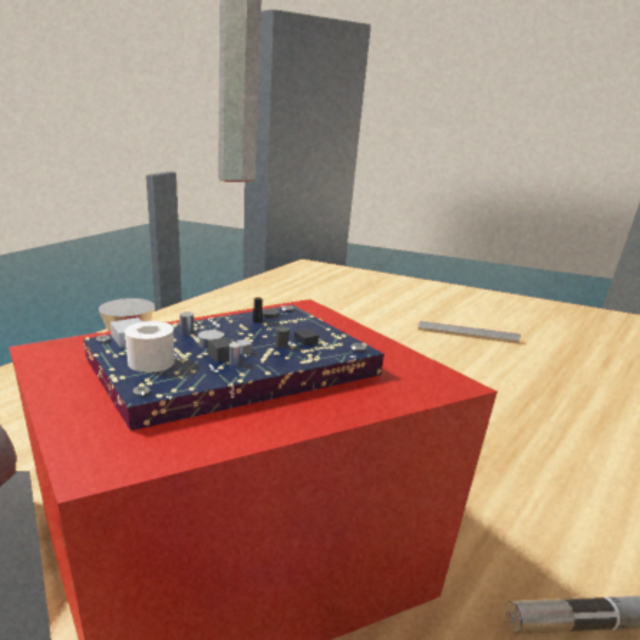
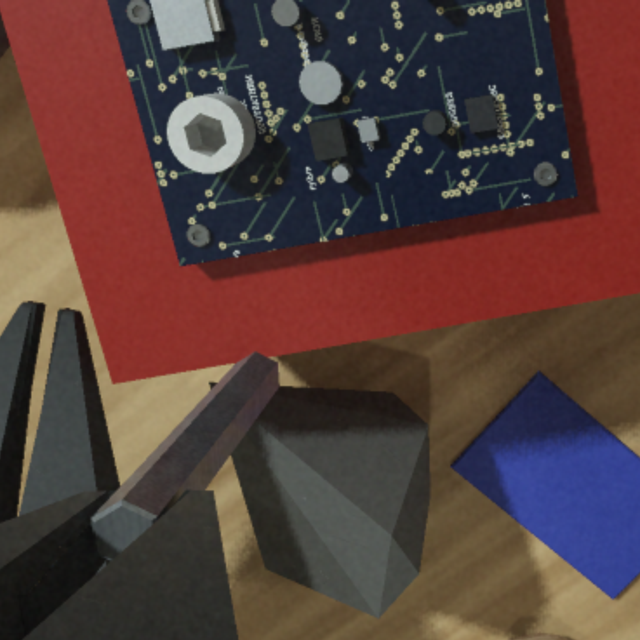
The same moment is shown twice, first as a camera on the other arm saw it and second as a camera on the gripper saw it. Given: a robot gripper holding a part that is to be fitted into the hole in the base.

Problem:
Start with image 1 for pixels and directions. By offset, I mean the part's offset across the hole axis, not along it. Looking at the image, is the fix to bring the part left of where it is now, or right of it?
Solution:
The fix is to bring it left.

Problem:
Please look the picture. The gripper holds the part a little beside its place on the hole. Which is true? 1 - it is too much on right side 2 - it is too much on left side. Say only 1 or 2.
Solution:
1

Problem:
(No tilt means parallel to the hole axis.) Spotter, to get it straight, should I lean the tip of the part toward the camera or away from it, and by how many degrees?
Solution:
Away from the camera, 3°

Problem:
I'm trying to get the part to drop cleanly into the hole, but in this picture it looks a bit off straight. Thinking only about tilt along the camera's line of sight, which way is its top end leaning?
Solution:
Away from the camera

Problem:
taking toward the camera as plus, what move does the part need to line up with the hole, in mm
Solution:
-29.7 mm

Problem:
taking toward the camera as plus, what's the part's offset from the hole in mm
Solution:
+29.7 mm

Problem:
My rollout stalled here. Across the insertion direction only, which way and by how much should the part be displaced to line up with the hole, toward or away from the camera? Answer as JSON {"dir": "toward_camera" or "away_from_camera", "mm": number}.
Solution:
{"dir": "away_from_camera", "mm": 29.7}
